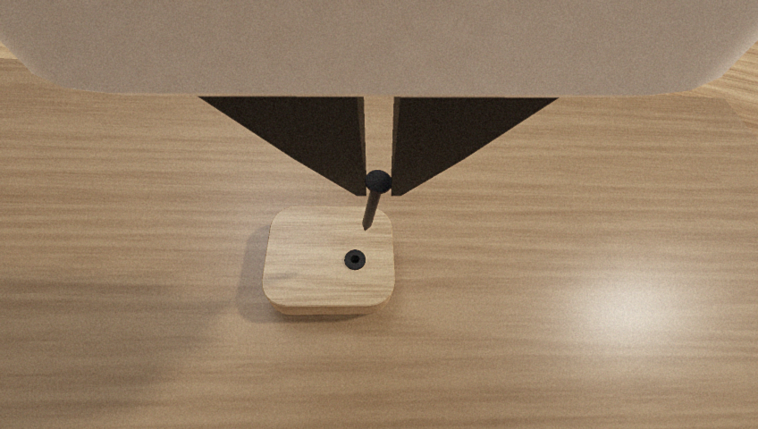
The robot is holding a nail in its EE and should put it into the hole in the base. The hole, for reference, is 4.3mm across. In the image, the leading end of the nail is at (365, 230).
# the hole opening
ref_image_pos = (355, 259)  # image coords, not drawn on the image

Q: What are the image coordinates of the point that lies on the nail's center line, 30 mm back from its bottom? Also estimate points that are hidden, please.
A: (376, 189)
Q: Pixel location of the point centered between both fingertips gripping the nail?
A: (378, 190)
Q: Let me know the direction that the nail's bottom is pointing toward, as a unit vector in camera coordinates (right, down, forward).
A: [-0.16, 0.49, 0.86]
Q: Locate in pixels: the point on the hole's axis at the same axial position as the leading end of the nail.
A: (356, 231)
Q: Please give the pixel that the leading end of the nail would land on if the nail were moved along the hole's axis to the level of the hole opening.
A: (362, 257)
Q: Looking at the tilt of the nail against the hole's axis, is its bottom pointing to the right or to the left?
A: left
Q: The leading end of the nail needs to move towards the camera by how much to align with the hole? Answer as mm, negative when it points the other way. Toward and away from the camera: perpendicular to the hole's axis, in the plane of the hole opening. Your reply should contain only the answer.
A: 1
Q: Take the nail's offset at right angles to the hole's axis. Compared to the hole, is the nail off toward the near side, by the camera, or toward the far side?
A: Toward the far side, 1 mm.
